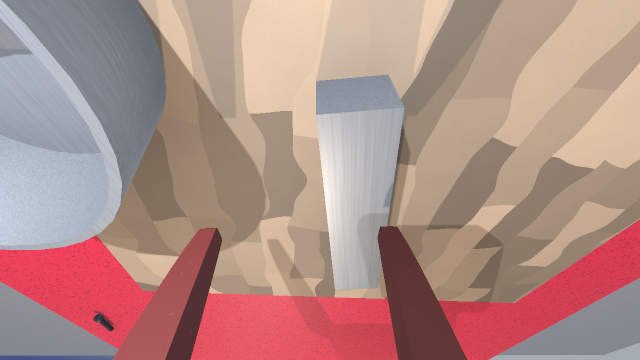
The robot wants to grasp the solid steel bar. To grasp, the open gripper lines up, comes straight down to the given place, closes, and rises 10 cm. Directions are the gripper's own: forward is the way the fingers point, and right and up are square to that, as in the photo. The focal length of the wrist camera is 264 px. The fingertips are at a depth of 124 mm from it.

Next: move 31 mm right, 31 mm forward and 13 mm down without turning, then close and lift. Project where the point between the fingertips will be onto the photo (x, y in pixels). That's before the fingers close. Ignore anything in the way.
(355, 199)

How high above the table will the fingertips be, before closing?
6 mm

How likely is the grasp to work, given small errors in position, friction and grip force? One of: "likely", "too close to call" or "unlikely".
likely

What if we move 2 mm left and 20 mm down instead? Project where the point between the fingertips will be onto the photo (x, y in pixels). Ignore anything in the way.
(297, 254)

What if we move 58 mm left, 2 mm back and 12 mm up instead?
(164, 221)

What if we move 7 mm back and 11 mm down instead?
(300, 257)

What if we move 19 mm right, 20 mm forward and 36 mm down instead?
(334, 238)
